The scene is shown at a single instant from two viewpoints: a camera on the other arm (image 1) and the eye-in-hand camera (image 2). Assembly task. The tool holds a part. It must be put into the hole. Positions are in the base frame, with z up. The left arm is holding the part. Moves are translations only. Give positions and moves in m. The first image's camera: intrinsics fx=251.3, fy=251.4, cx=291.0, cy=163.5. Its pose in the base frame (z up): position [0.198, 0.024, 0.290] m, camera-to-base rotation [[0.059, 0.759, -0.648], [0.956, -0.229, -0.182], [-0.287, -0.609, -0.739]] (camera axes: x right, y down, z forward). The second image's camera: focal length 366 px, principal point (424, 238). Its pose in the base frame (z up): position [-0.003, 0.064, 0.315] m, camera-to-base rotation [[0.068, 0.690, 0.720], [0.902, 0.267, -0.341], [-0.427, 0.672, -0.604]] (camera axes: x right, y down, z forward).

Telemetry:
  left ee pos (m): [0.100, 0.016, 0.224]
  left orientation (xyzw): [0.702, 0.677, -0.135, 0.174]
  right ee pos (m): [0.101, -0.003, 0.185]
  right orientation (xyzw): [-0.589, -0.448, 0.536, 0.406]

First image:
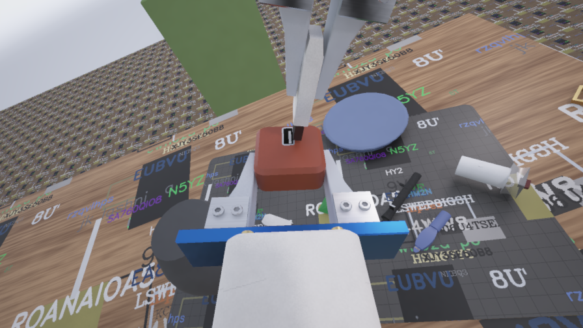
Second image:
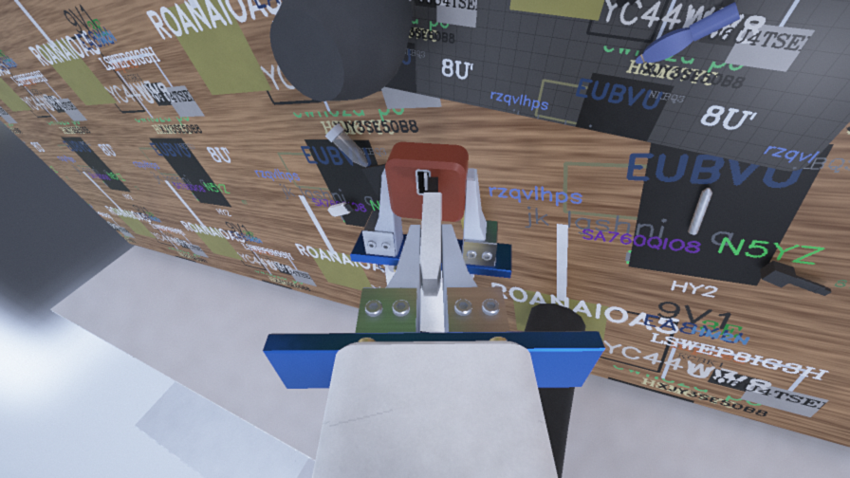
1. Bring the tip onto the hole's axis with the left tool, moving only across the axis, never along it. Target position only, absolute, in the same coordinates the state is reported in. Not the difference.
[0.100, 0.011, 0.225]
